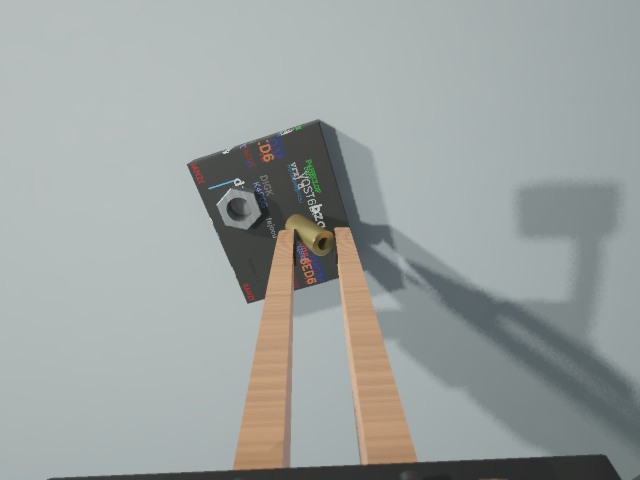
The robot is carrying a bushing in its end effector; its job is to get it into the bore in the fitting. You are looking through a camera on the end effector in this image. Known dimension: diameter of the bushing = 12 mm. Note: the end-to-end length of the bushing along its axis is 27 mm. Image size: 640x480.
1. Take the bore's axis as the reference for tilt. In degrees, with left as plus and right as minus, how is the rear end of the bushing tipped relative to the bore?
-28.0°
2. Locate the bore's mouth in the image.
x=239, y=209
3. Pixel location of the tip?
x=296, y=225
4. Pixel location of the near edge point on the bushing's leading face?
x=299, y=213
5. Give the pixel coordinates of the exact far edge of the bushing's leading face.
x=293, y=236
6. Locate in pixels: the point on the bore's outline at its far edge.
x=235, y=221
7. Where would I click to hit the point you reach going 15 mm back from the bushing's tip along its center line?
x=310, y=235
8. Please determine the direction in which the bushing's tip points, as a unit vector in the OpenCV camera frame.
[-0.50, -0.35, 0.79]
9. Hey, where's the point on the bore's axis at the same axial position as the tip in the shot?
x=235, y=216
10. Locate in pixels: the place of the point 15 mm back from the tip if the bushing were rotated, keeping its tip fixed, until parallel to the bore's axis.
x=295, y=235
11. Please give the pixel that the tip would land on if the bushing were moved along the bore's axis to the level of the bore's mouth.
x=296, y=218
